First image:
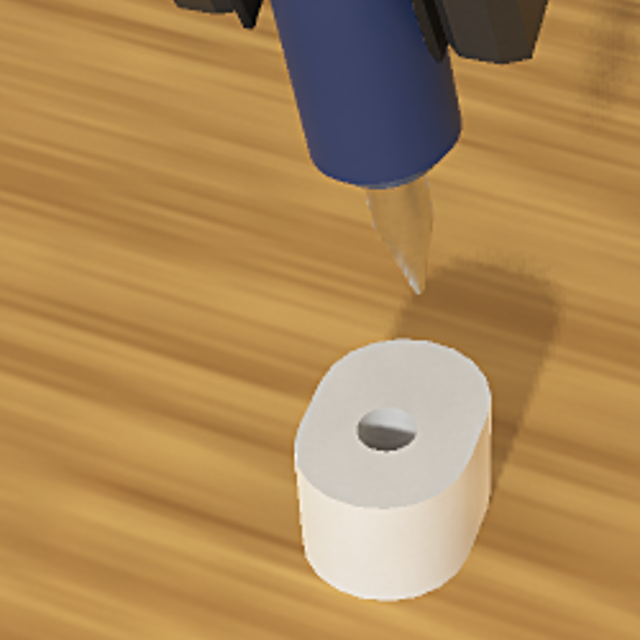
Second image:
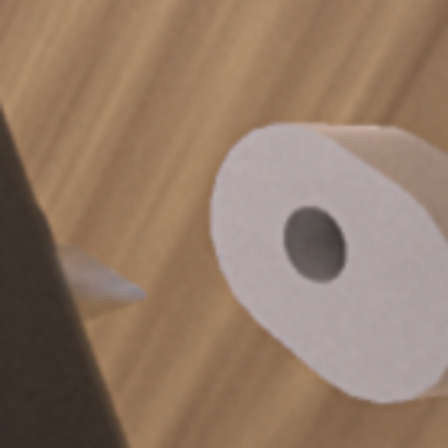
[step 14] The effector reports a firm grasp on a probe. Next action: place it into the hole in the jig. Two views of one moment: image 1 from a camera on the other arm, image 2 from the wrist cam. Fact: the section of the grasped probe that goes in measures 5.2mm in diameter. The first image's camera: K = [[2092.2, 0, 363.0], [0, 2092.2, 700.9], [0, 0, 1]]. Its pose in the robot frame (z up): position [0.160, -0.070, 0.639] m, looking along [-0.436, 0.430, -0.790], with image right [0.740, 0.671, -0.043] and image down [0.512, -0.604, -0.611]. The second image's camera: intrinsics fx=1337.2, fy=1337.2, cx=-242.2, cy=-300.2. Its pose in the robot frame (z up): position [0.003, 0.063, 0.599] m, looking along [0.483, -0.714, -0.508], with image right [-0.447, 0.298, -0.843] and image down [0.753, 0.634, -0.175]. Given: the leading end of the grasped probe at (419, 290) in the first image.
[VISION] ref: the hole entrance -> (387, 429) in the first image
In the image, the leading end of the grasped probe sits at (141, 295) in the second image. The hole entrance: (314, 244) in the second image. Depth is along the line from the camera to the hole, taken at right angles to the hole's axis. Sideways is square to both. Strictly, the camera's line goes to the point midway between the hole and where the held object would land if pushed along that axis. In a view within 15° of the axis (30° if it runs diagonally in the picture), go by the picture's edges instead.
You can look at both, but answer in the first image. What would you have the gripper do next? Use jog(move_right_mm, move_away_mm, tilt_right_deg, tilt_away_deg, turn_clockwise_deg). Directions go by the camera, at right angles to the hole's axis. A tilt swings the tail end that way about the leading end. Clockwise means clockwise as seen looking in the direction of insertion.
jog(-3.3, 1.2, 9, -2, 0)
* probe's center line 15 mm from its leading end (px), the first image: (386, 143)
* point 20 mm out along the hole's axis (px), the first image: (379, 259)
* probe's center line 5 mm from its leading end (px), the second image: (95, 288)
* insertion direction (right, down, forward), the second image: [0.84, 0.18, 0.51]
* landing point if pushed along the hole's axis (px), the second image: (297, 283)
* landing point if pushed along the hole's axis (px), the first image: (423, 437)
